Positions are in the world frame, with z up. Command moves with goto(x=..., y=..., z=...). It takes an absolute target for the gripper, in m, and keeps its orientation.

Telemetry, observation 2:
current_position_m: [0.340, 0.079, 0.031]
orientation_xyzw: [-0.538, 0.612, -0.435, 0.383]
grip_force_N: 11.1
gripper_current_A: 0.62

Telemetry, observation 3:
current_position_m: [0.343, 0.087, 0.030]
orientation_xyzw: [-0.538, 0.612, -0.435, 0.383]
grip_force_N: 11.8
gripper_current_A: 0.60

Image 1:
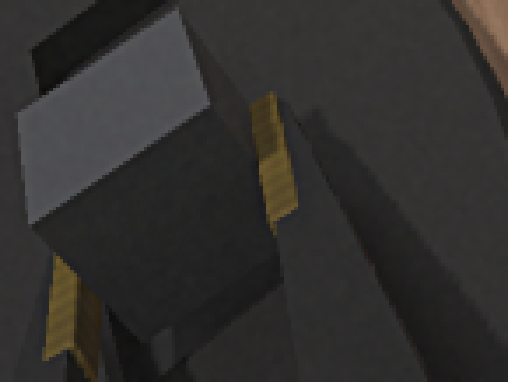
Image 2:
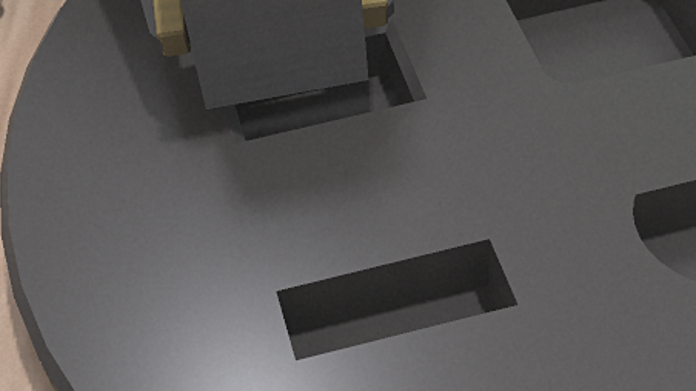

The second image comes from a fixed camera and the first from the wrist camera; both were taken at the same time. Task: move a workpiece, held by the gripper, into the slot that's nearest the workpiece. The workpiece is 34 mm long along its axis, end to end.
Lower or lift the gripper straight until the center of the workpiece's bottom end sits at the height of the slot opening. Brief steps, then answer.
Now at [0.343, 0.087, 0.030]
Move by [0.000, 0.000, -0.005]
x: 0.343 + 0.000 = 0.343
y: 0.087 + 0.000 = 0.087
z: 0.030 - 0.005 = 0.025
Answer: goto(x=0.343, y=0.087, z=0.025)
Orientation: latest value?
[-0.538, 0.612, -0.435, 0.383]
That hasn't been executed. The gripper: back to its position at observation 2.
goto(x=0.340, y=0.079, z=0.031)
